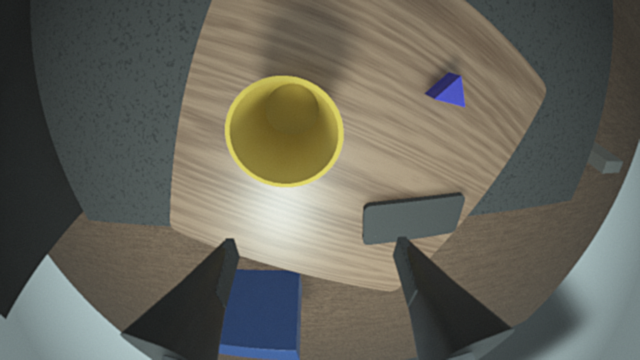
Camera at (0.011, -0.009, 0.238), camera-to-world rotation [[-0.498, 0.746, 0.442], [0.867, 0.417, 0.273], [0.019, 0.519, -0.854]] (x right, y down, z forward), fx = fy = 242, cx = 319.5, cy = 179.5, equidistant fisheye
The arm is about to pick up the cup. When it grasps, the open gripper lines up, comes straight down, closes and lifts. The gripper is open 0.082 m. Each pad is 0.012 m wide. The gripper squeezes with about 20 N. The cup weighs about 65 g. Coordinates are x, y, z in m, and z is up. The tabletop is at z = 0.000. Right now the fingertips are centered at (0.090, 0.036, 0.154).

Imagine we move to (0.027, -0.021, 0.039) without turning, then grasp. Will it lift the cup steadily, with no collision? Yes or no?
No
